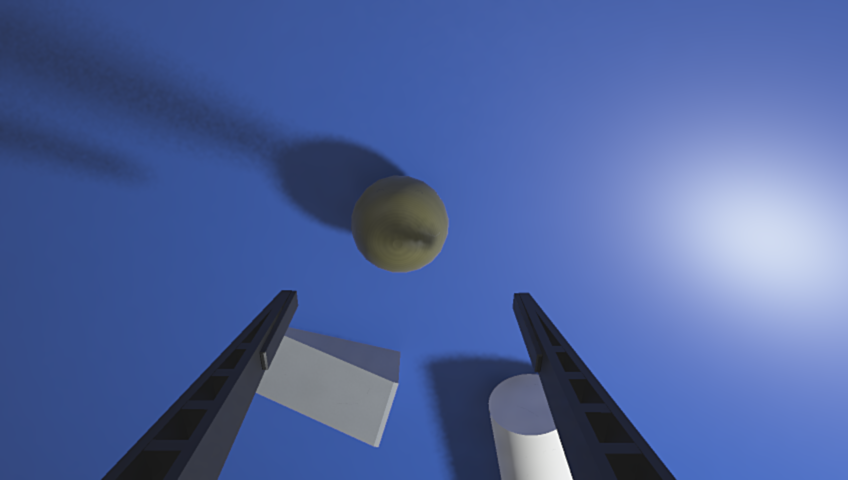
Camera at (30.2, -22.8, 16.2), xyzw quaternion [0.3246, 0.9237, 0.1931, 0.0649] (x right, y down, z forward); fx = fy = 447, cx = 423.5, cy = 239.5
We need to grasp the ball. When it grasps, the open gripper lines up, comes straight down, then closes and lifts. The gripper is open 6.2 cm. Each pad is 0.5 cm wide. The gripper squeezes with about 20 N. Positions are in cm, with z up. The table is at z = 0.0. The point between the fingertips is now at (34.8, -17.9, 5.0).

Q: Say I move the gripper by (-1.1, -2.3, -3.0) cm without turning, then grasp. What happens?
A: A finger catches its edge, and pushes it aside.

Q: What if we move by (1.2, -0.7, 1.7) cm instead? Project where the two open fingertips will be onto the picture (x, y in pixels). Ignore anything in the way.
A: (230, 340) and (473, 342)

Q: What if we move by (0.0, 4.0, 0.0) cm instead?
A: (387, 382) and (583, 384)

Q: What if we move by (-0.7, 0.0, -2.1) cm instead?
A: (329, 252) and (518, 254)
